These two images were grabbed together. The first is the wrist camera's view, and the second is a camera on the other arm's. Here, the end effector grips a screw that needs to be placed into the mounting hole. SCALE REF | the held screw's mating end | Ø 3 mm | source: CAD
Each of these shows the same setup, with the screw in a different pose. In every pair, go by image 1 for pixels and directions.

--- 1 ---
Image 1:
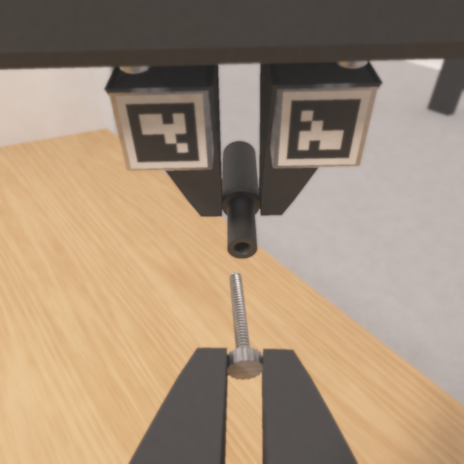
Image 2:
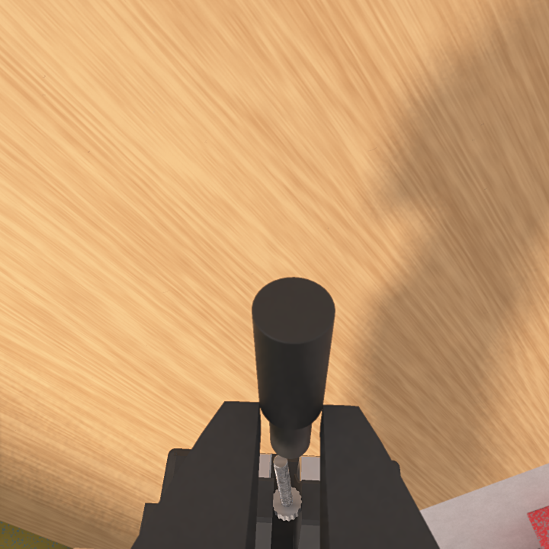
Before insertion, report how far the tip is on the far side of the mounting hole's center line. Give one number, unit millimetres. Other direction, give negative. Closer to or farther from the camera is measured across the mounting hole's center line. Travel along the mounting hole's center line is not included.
-0.8
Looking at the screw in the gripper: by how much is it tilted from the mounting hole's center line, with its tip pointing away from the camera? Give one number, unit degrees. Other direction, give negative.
+4
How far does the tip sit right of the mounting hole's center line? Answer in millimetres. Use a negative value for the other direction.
-1.9
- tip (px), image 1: x=235, y=276

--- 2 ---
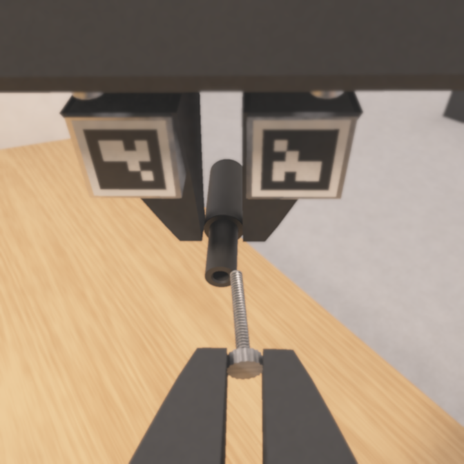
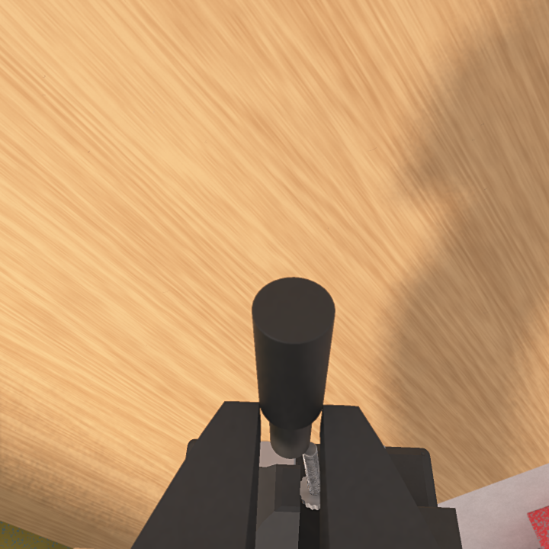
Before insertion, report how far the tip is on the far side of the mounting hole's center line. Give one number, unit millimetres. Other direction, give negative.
-1.9
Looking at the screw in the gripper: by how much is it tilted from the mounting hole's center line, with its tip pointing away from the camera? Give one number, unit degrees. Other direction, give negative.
+1
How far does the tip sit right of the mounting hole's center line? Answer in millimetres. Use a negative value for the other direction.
+3.6
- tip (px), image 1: x=236, y=273

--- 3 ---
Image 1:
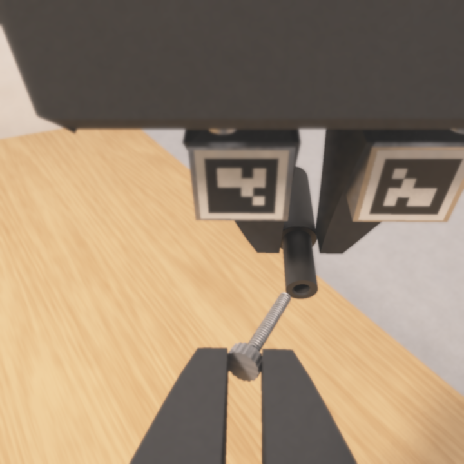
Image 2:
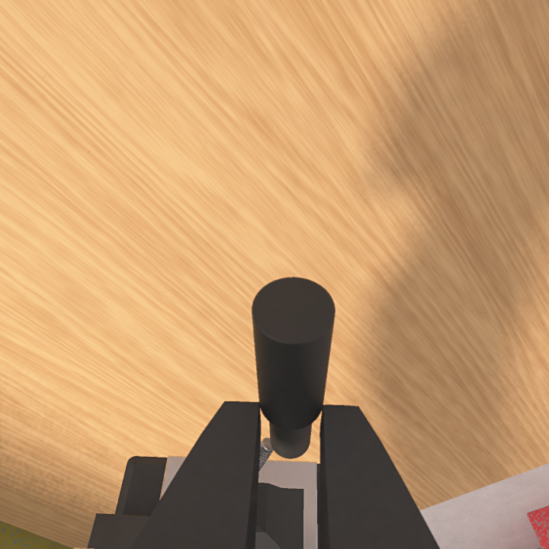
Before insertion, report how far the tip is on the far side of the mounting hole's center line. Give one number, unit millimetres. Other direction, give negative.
-0.7
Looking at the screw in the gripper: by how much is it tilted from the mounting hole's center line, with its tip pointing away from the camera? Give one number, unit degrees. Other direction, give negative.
+22
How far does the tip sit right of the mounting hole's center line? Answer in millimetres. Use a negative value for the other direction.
-4.0
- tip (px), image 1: x=285, y=297

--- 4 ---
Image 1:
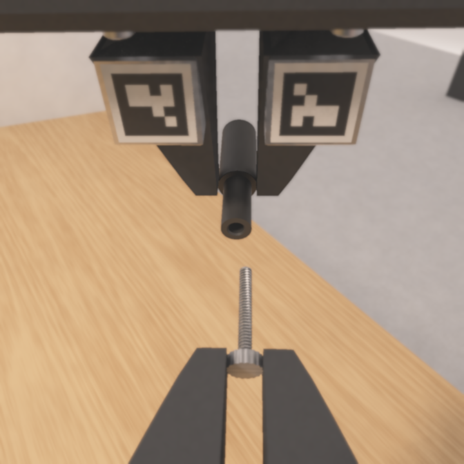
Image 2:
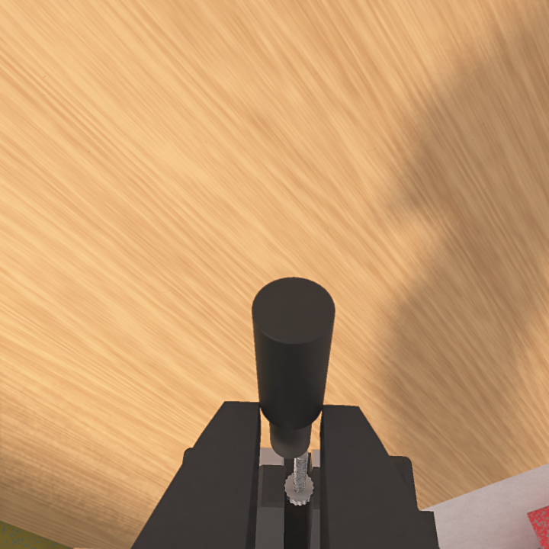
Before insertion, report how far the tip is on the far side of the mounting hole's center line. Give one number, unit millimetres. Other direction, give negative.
+1.8
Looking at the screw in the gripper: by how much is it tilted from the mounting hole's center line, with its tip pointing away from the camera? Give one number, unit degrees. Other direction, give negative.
0
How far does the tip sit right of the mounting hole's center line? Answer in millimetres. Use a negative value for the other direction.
+2.5
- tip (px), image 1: x=245, y=270

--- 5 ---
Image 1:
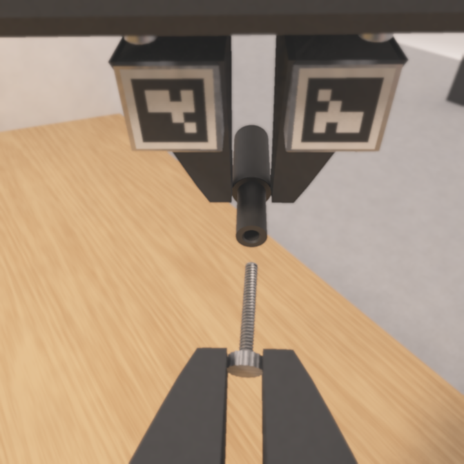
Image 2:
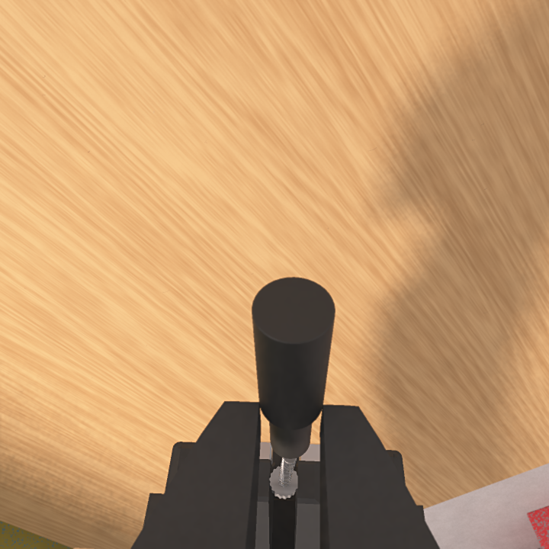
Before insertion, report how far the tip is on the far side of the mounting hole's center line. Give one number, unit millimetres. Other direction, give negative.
0.0
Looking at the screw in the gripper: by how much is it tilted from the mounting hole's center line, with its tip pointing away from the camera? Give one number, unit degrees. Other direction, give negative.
-6
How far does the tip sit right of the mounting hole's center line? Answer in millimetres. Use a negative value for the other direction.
0.0
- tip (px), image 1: x=251, y=265

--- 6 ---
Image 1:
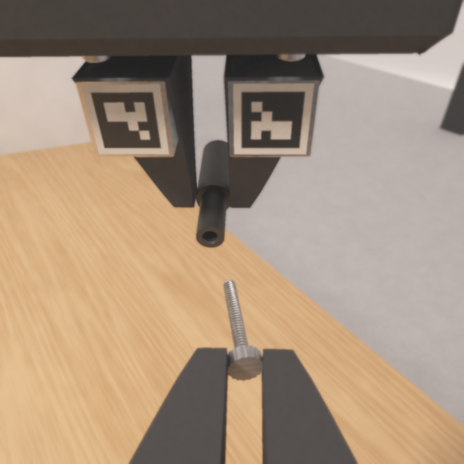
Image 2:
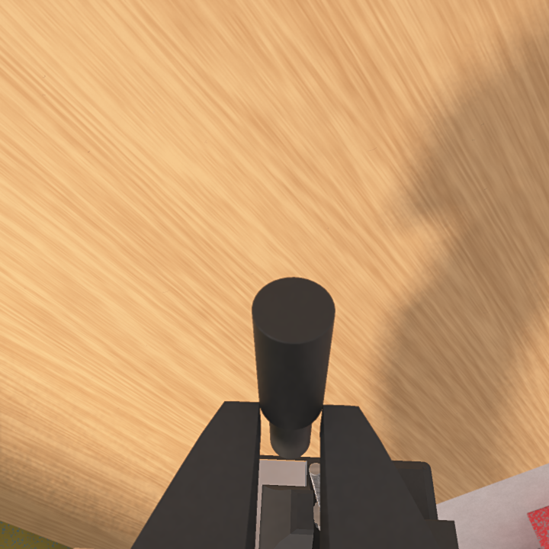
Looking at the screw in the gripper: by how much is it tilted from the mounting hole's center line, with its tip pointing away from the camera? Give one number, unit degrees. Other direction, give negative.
+9
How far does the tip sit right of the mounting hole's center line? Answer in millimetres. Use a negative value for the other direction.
+5.6
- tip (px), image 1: x=229, y=283
